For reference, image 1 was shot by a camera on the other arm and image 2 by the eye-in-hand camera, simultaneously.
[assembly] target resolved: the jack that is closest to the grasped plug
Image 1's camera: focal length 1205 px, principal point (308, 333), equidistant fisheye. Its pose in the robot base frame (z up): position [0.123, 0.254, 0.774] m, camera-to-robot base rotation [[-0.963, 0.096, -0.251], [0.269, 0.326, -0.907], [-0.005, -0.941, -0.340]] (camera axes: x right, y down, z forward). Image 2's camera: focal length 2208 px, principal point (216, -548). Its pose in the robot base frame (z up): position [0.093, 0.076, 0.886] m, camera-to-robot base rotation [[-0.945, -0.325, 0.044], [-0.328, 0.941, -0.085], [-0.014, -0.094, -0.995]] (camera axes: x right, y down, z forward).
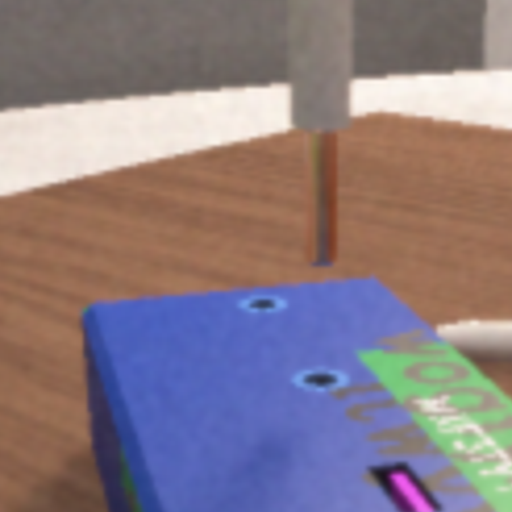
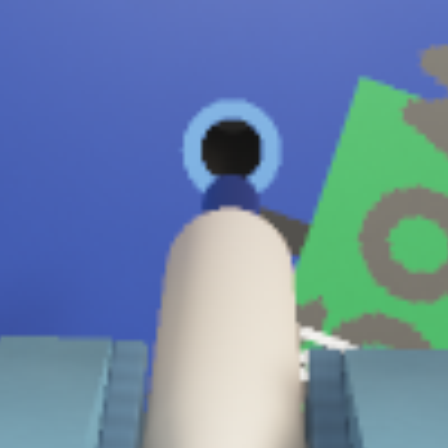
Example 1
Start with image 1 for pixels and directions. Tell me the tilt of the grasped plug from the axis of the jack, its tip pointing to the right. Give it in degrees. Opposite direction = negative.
0.0
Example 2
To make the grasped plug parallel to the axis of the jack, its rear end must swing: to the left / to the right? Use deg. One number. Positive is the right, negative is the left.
0.0
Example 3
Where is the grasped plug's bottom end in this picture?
(321, 263)
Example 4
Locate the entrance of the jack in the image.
(320, 379)
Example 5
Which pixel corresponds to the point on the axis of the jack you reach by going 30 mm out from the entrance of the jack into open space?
(320, 157)
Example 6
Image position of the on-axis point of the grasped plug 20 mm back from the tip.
(320, 109)
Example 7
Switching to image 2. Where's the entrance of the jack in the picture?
(231, 150)
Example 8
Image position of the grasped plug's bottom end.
(231, 202)
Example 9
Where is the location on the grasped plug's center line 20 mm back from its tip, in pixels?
(228, 283)
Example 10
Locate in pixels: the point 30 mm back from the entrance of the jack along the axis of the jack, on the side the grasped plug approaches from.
(228, 255)
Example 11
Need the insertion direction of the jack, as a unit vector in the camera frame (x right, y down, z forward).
[0.01, 0.09, 1.00]
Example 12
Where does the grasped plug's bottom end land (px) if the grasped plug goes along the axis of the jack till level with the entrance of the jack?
(232, 150)
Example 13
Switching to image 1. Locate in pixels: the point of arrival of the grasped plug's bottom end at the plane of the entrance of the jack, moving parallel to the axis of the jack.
(321, 379)
